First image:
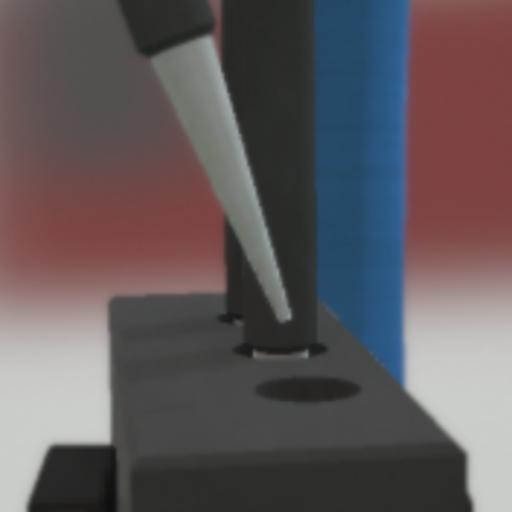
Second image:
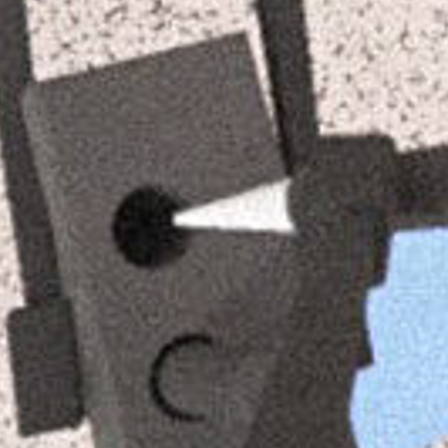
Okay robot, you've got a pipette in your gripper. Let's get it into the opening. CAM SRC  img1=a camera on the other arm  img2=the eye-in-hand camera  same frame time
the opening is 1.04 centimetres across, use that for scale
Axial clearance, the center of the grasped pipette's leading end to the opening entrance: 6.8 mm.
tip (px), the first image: [285, 319]
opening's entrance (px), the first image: [307, 389]
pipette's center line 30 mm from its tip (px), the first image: [172, 24]
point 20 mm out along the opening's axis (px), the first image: [305, 181]
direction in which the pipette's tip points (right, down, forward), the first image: [0.36, 0.93, 0.04]
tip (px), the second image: [179, 218]
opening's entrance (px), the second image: [154, 226]
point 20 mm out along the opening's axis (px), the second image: [181, 215]
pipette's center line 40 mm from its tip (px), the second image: [378, 194]
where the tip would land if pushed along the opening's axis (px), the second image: [170, 222]
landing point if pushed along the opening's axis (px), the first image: [286, 389]

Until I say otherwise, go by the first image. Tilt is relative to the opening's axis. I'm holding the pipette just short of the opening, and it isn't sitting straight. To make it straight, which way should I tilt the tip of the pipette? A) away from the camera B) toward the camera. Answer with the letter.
A

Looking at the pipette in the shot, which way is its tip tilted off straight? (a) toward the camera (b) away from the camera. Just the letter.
a

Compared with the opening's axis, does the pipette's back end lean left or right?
left

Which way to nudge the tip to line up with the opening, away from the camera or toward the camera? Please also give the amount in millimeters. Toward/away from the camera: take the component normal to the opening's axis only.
away, 0.2 mm

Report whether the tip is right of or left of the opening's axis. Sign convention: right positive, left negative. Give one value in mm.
-2.1

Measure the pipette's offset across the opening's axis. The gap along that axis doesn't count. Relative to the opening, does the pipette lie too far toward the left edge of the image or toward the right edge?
It lies too far toward the left edge.

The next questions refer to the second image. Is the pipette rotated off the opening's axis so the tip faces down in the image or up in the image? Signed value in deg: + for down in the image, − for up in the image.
0

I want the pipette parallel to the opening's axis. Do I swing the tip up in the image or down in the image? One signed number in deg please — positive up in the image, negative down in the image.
0

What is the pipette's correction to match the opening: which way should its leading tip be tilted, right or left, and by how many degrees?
Right, 20 degrees

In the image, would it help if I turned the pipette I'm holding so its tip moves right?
Yes
